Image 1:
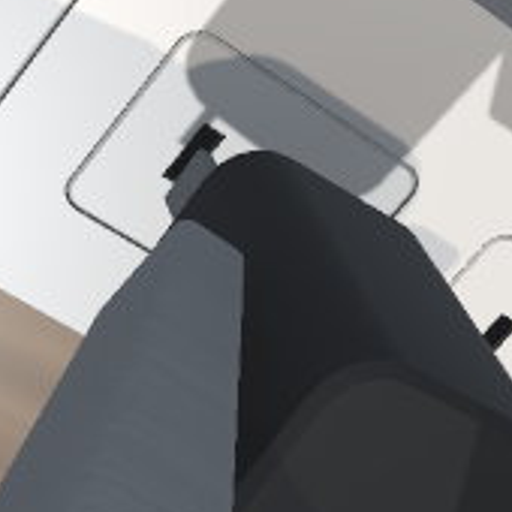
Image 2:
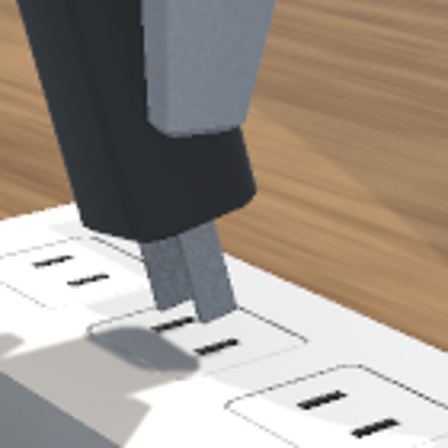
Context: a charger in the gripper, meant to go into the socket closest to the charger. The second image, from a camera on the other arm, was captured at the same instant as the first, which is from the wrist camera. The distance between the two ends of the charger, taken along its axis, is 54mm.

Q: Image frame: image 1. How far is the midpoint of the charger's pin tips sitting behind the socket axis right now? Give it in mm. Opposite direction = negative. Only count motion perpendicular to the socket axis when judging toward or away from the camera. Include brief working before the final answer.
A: Image 1: tip at (237, 203), socket at (244, 187)
Image 2: tip at (197, 311), socket at (195, 335)
Let g be the gap along the axis, d the offset away from image 1's camera, and s the offset to the right in image 1
s ≈ -0.8 mm
In image 1 it looks 1.5 mm out along the axis: 0.48 g + 0.88 d = 1.5
In image 2 it looks 3.7 mm out along the axis: 0.93 g + 0.34 d + 0.12 s = 3.7
Solving: g = 4.3 mm, d = -0.7 mm
Answer: -0.7

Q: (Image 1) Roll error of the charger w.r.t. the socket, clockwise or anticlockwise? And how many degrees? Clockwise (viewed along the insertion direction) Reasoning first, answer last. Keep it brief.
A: Across its tip, its midline runs from (219, 227) to (255, 179)
Matched to the socket, that would run from (219, 227) to (255, 179)
So it's rolled about 0°
Answer: 0 degrees

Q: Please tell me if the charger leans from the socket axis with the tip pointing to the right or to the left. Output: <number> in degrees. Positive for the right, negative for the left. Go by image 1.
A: -11

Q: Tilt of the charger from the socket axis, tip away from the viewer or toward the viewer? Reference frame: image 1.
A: away
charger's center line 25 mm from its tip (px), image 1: (299, 326)
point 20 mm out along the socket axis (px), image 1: (251, 289)
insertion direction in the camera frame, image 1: [-0.13, -0.50, 0.86]
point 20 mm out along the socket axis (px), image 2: (186, 212)
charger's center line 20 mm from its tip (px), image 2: (163, 189)
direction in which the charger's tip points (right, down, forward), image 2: [0.24, 0.90, 0.37]
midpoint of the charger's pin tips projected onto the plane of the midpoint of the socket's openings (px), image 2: (199, 336)
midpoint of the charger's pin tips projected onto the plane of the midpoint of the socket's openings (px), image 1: (236, 183)
